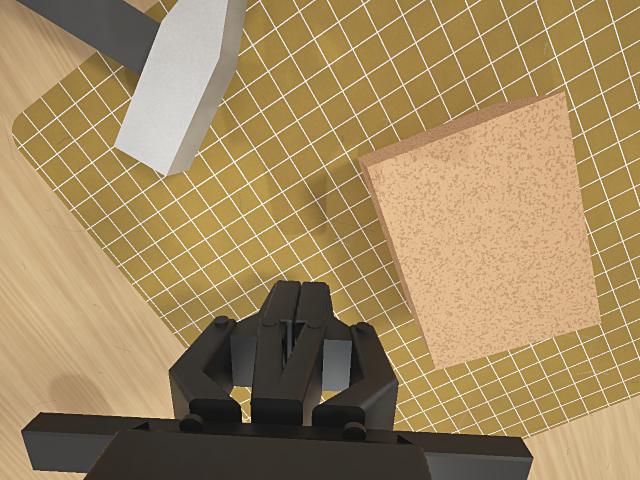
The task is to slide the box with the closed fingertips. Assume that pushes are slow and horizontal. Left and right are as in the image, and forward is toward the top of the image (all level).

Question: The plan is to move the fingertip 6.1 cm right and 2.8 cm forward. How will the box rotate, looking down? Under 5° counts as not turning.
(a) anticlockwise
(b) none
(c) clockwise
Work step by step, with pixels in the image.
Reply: The push goes from [301, 304] to [456, 242].
In the image, it goes mostly right.
The center of mass is at [467, 232]. Projected to the push's height, it's at [472, 236].
The push's line passes through the center of mass.
Pushing right, through the center of mass, slides it with almost no turn.
Answer: b
